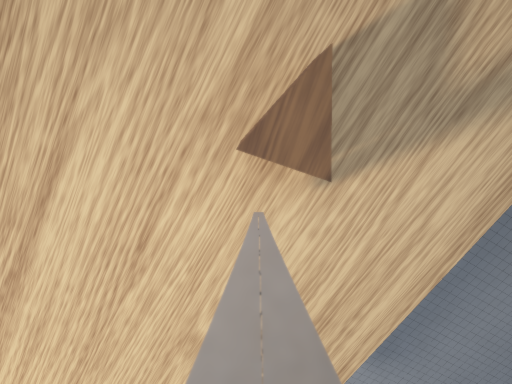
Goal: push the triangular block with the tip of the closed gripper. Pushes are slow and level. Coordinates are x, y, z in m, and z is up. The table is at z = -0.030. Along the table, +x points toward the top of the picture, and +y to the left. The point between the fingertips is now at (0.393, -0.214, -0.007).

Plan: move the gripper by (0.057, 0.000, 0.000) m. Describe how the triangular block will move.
It slides, and turns clockwise by about 30° (seen from above).

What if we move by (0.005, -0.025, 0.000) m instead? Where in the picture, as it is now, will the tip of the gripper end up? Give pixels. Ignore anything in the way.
(296, 214)
